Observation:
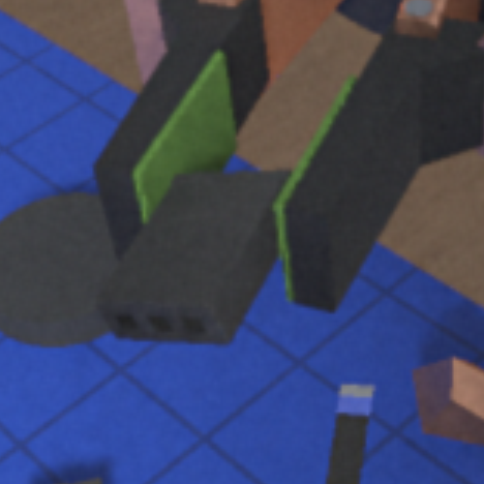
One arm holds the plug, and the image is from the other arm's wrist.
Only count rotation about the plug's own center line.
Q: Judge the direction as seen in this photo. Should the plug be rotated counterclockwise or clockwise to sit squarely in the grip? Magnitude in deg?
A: 17° clockwise
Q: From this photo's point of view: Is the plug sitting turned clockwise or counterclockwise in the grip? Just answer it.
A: counterclockwise
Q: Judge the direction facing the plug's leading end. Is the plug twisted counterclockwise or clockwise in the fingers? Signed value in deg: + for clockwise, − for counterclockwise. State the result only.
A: -17
